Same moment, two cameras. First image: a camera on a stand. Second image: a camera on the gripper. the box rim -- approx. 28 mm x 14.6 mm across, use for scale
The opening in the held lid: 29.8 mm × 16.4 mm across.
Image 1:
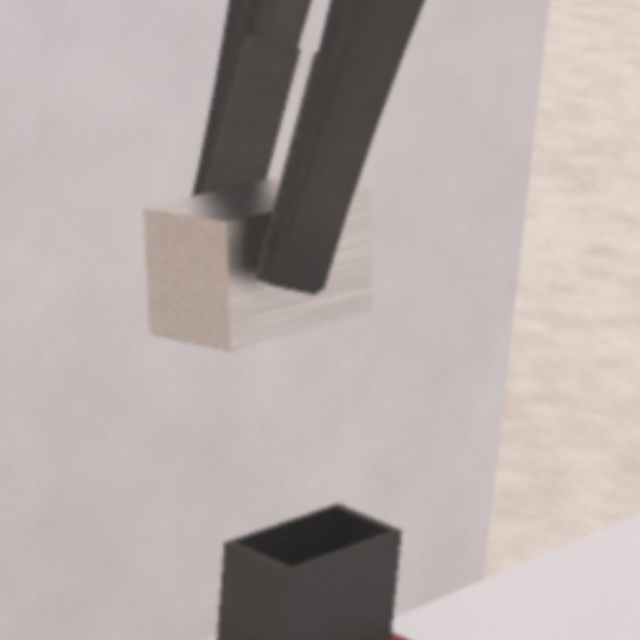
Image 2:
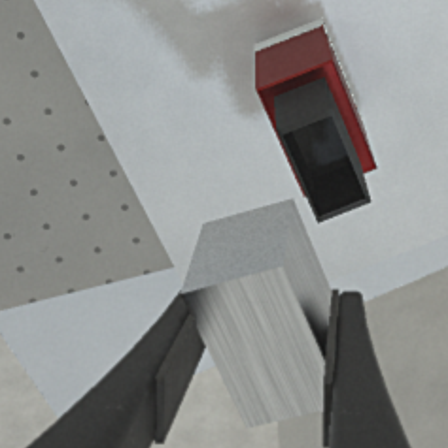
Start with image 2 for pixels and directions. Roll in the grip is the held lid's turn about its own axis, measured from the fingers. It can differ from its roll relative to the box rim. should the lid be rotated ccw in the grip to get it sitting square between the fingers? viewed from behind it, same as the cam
no
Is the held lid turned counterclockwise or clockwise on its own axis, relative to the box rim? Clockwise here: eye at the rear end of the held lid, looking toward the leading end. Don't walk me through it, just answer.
clockwise
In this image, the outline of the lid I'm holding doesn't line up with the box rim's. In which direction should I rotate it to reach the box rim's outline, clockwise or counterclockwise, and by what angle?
Counterclockwise, 2°.
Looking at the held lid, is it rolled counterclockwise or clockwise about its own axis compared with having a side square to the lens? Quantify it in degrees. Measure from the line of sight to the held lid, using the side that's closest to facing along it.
counterclockwise, 28°
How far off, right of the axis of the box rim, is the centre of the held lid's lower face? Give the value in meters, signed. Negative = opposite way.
-0.0136
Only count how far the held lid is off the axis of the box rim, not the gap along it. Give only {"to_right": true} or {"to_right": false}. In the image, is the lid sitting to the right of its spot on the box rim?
{"to_right": false}
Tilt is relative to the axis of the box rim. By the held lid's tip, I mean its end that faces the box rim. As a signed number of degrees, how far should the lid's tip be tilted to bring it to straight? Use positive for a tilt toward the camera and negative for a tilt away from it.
-3°
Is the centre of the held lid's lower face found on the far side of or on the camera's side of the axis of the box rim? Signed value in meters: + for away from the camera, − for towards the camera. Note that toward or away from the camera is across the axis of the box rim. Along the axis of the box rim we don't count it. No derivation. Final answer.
0.0049
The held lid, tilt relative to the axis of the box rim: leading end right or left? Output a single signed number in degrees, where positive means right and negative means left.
8
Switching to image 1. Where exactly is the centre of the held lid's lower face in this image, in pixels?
(261, 323)
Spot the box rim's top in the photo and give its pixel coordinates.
(313, 536)
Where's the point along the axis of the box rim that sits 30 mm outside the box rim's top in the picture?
(328, 368)
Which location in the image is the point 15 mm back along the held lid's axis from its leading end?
(258, 235)
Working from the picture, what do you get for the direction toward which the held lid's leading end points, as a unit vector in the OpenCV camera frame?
[0.05, 0.96, 0.29]
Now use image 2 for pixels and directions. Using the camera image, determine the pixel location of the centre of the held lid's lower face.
(276, 274)
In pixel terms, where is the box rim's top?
(325, 167)
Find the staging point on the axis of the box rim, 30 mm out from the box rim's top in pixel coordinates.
(337, 234)
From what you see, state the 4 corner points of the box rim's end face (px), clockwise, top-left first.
(276, 130), (332, 108), (371, 202), (317, 223)
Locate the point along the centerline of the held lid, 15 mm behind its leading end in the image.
(268, 326)
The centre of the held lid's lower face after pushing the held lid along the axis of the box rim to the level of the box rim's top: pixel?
(272, 192)
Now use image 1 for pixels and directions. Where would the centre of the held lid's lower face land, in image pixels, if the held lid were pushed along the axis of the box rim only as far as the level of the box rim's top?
(246, 510)
